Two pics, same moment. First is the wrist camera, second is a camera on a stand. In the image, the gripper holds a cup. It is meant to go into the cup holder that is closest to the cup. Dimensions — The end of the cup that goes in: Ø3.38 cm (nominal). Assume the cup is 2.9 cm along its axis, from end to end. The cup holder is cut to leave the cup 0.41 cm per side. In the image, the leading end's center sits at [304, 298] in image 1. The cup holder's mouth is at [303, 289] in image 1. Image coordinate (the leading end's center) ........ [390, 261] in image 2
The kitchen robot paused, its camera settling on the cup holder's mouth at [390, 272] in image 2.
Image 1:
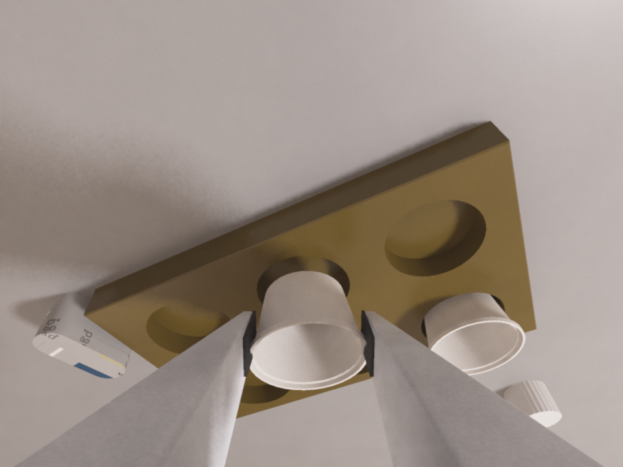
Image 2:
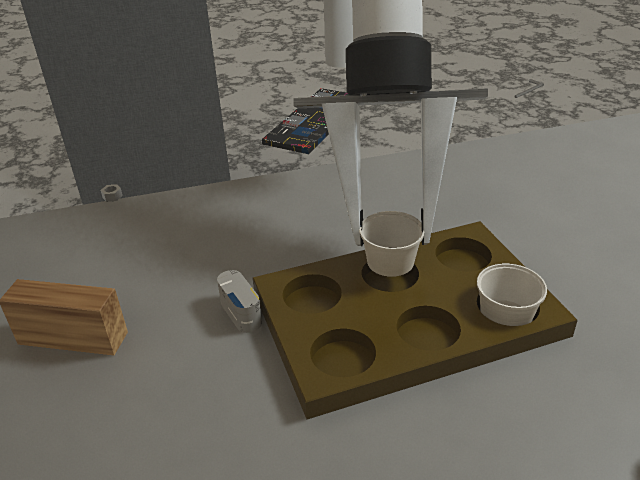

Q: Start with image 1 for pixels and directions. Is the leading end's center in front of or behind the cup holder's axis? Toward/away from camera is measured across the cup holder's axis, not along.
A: in front
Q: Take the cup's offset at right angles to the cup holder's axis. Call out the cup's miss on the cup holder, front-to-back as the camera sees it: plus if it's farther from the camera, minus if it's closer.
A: -3.2 mm
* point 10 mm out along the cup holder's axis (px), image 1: [304, 307]
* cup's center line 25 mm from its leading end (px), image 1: [308, 349]
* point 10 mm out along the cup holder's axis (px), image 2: [390, 262]
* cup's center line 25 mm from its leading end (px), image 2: [391, 234]
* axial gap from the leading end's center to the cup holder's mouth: 8.1 mm
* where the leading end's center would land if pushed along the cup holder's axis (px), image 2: [390, 270]
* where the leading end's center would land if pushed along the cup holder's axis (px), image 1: [303, 284]
